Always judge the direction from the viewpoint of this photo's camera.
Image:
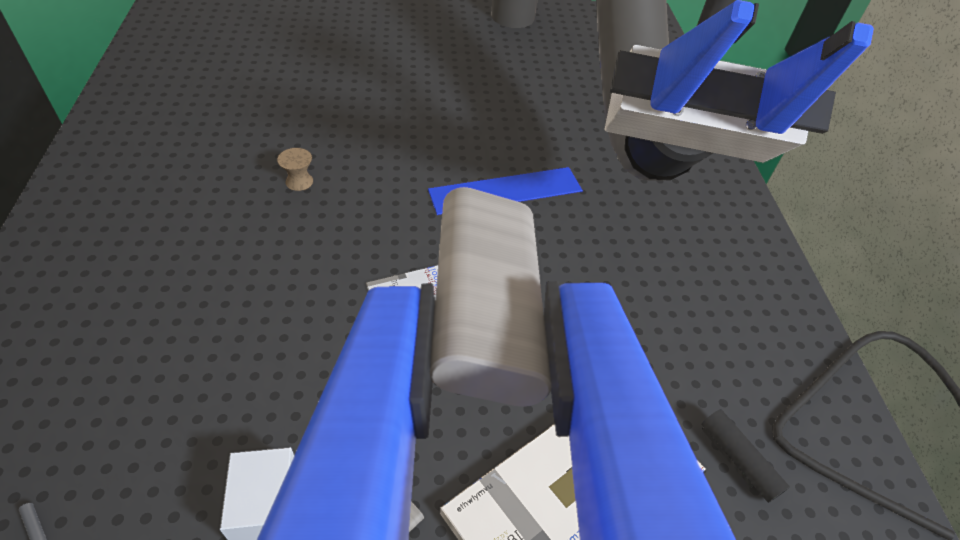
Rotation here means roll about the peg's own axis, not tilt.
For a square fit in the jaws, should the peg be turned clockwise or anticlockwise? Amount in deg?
anticlockwise, 20°

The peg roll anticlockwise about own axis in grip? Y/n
no
